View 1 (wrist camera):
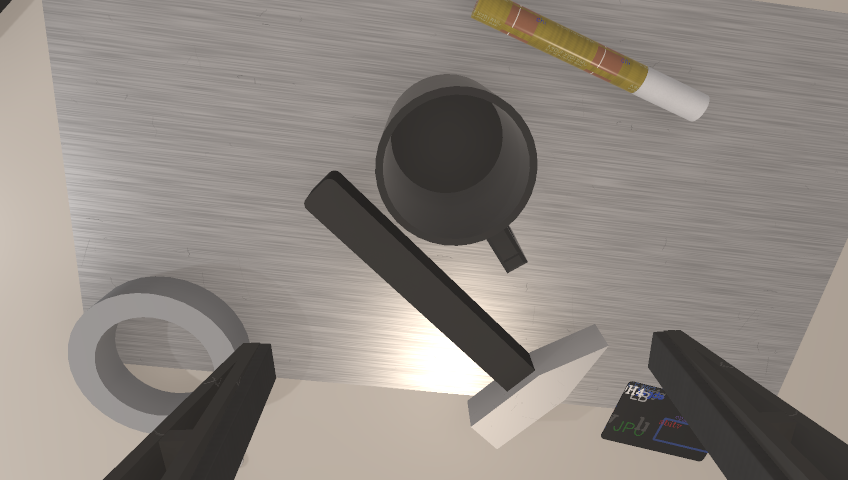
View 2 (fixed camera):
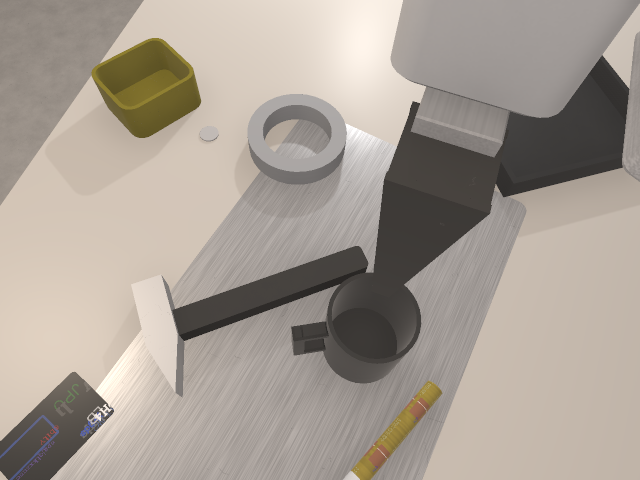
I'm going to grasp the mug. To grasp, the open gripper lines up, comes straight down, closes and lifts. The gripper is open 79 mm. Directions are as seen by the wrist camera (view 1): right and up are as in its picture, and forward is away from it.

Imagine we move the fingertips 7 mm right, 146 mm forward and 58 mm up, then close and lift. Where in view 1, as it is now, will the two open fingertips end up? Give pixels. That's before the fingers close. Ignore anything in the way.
(374, 174) and (534, 169)

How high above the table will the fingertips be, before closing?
59 mm

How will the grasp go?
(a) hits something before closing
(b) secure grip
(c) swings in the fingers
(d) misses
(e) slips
b
